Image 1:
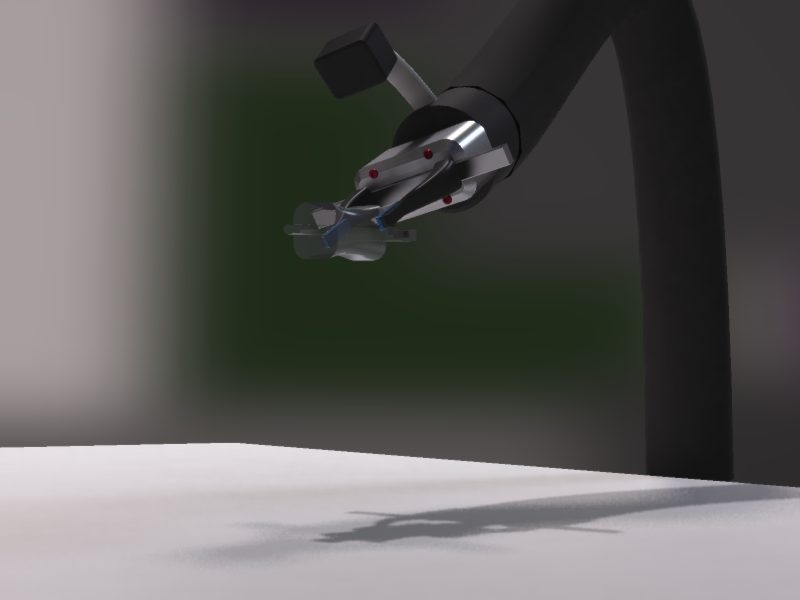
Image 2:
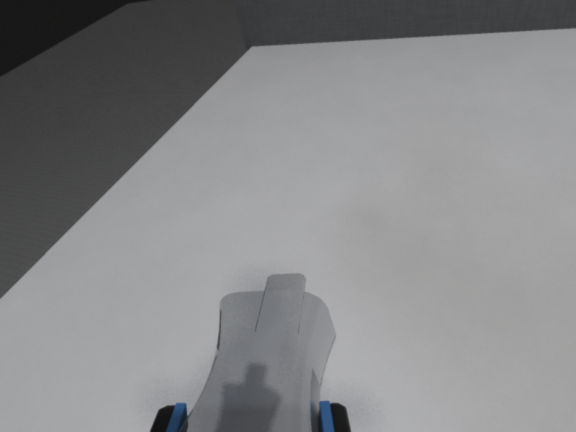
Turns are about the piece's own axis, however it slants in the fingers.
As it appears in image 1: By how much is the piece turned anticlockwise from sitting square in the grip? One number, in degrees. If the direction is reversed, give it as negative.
-15

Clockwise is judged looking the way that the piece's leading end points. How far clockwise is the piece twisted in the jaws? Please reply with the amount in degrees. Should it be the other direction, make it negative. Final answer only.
-15

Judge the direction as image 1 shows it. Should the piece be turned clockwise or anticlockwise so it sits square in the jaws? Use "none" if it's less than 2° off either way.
Anticlockwise

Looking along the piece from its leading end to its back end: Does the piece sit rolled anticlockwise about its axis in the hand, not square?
No

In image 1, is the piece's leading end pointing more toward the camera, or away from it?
Toward
